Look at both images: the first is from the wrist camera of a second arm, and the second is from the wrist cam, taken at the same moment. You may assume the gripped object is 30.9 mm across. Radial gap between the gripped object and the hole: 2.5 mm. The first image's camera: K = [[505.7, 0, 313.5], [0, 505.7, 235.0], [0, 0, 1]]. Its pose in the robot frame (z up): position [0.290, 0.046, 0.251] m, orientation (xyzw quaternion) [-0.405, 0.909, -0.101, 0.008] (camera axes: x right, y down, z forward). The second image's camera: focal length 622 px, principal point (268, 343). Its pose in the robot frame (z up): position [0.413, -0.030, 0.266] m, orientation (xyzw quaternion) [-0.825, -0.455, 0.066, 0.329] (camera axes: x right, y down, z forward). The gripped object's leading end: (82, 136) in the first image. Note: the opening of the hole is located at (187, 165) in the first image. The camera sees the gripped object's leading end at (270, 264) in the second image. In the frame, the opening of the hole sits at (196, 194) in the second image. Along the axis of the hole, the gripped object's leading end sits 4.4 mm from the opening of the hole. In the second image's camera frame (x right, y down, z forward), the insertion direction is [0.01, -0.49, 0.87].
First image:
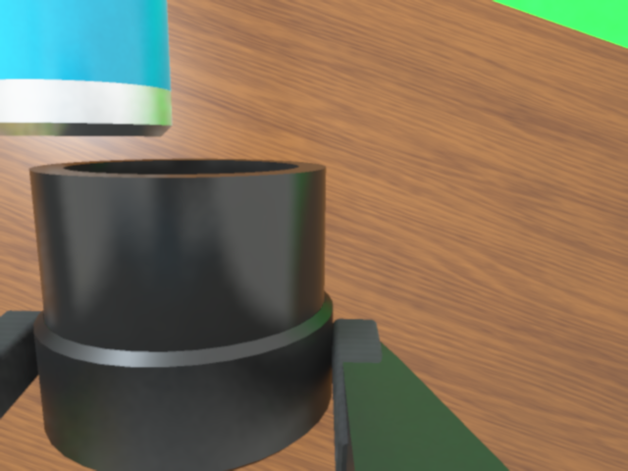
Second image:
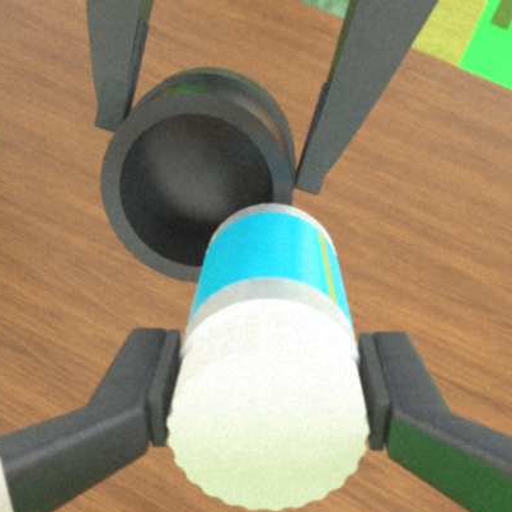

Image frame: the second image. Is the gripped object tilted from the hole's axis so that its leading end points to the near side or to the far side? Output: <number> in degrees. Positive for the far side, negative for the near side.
-0.4
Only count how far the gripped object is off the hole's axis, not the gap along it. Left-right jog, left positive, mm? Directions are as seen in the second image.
19.9 mm
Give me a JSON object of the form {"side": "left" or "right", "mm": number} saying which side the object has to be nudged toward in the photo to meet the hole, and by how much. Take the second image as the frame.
{"side": "left", "mm": 19.9}
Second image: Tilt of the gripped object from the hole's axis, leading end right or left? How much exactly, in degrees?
0.0°
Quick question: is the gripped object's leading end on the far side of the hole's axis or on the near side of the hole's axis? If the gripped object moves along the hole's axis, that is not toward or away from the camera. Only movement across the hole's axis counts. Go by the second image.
far side
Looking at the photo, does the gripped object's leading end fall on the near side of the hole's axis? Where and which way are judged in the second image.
no
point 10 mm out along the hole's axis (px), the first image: (184, 101)
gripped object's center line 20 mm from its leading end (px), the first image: (73, 16)
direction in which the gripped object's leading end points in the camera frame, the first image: [-0.01, 0.98, 0.19]
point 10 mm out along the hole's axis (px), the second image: (191, 207)
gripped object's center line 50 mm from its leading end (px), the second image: (268, 378)
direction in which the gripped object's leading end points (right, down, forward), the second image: [0.01, -0.49, 0.87]
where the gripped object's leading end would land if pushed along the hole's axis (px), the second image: (271, 257)
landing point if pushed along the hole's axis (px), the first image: (84, 161)
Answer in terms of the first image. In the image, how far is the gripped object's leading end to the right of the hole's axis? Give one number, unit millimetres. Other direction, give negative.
-16.3
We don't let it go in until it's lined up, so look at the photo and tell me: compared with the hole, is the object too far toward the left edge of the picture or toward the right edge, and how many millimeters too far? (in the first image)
Toward the left edge, 16.3 mm
